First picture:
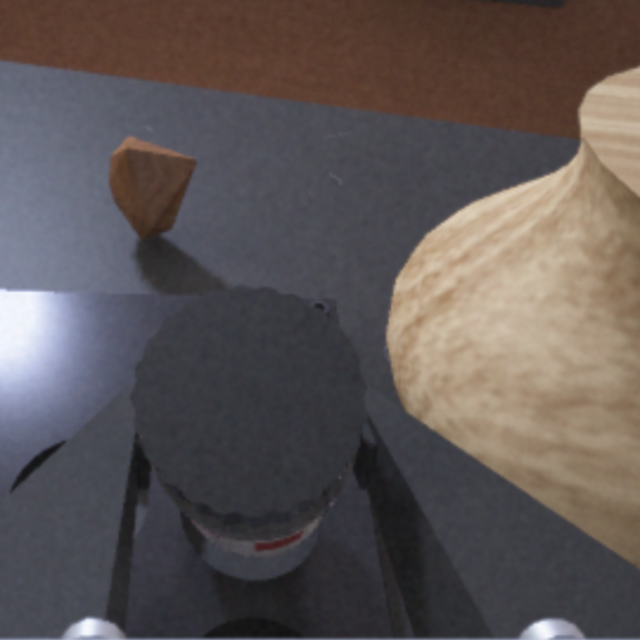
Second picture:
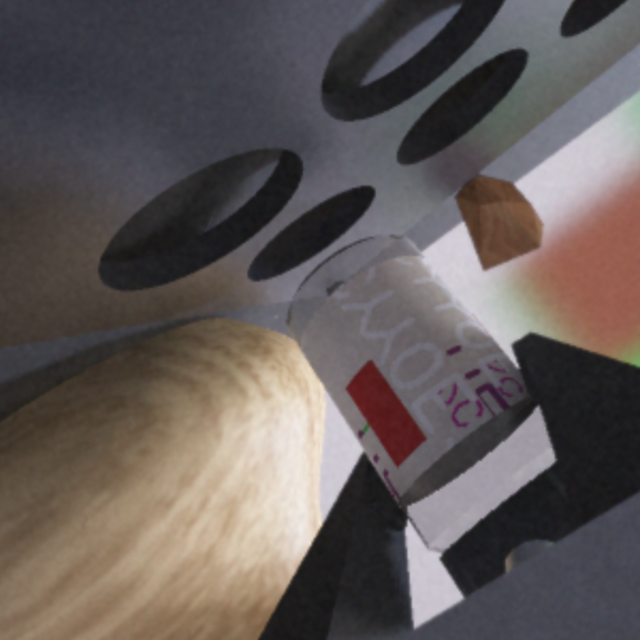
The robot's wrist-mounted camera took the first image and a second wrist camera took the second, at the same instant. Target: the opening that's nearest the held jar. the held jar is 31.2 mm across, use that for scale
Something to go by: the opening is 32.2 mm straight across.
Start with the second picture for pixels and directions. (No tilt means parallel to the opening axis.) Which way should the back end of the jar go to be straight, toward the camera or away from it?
Away from the camera, by 19°.

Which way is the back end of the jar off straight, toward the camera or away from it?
Toward the camera, by 19°.
